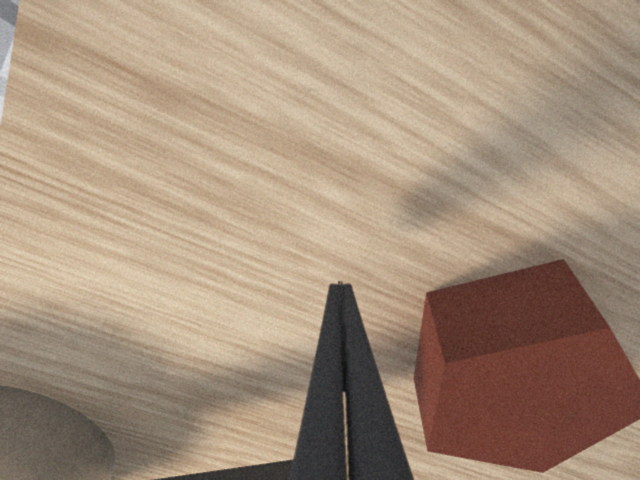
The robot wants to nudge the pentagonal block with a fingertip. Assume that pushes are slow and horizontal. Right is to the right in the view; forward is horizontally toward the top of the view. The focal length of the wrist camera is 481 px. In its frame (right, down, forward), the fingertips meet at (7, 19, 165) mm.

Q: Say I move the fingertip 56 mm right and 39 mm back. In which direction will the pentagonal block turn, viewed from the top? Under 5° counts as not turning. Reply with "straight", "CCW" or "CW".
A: straight
